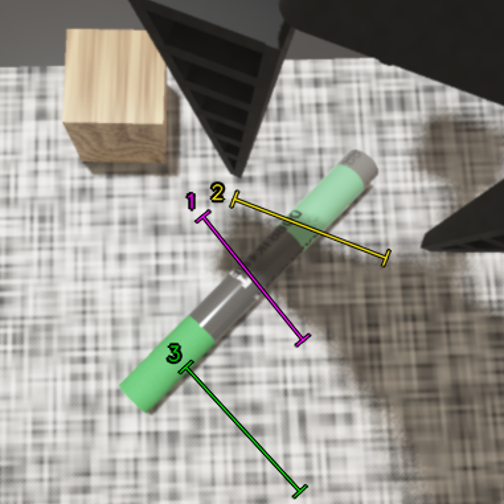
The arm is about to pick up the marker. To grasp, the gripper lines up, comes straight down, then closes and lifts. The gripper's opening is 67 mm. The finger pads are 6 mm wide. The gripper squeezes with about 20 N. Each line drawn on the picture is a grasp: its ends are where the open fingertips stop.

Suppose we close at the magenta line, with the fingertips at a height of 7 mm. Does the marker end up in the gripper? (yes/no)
yes
